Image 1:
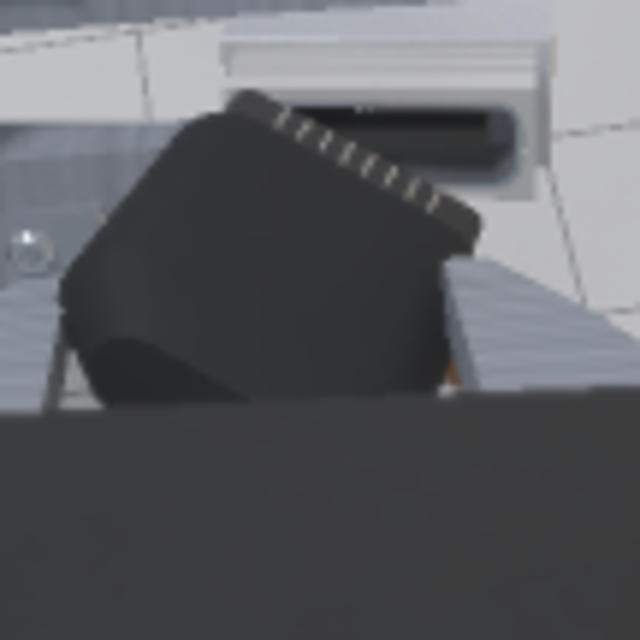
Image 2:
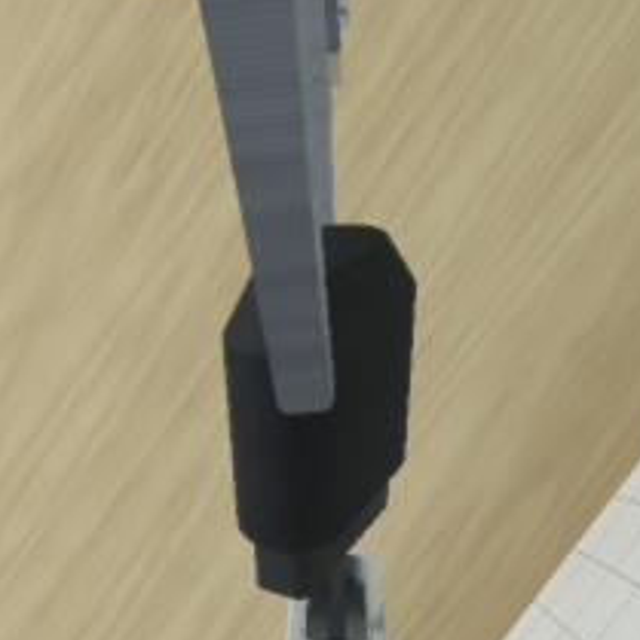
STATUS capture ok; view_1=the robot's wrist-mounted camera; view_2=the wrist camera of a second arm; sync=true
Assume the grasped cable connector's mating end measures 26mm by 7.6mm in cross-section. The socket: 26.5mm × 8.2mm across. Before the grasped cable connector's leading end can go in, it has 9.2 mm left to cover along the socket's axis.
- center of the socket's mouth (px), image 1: [378, 145]
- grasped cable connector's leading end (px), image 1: [348, 177]
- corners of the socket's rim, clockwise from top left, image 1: [242, 107], [516, 108], [516, 183], [248, 180]
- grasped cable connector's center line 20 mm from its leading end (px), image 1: [279, 293]
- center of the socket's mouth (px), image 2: [336, 595]
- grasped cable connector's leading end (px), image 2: [326, 541]
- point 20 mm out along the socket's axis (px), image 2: [336, 458]
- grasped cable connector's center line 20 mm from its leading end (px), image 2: [326, 403]
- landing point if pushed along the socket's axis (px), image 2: [326, 602]
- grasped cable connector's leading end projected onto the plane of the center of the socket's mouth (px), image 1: [358, 132]
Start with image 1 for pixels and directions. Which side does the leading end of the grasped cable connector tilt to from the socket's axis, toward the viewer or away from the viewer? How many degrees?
3 deg toward
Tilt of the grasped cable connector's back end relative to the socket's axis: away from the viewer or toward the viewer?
away
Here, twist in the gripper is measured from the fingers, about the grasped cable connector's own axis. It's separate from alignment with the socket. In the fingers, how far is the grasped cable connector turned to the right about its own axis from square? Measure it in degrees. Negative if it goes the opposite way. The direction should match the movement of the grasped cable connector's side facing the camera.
24
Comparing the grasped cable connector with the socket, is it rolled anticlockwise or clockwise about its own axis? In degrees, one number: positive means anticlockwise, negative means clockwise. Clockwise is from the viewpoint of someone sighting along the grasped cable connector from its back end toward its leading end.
-27
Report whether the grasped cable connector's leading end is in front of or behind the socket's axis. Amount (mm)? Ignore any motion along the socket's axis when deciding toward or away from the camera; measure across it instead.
1 mm in front
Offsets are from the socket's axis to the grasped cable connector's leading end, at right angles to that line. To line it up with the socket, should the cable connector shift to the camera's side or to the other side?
the other side
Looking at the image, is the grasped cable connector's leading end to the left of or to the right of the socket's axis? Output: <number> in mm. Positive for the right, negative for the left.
-2
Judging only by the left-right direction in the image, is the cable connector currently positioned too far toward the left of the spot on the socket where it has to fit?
Yes
